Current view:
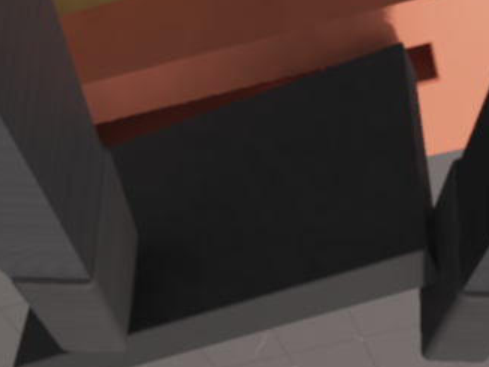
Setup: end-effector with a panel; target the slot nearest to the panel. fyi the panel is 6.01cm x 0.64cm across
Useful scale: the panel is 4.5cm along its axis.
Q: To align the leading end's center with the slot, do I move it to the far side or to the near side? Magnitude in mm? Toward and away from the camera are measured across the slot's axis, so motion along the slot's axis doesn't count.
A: 0.6 mm to the near side

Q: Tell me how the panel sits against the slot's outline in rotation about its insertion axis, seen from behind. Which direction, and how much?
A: Counterclockwise, 7 degrees

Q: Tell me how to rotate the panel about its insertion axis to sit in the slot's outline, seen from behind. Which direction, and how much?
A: Clockwise, 7 degrees

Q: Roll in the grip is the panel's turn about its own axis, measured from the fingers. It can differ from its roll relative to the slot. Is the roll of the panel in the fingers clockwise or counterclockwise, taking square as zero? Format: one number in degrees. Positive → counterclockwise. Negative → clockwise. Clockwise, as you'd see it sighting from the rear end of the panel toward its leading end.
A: 26

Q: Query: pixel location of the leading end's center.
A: (234,119)

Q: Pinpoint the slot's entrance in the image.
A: (253,105)

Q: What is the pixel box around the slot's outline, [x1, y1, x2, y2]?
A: [78, 43, 438, 160]

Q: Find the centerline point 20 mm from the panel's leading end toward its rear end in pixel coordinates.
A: (227,201)

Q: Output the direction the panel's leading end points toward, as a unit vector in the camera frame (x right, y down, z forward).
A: [0.00, -0.75, 0.66]

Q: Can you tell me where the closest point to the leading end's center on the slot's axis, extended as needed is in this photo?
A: (252,117)

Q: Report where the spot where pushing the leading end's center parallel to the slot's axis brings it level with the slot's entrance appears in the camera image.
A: (235,106)

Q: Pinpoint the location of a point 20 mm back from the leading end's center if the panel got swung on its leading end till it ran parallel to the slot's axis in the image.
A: (227,201)
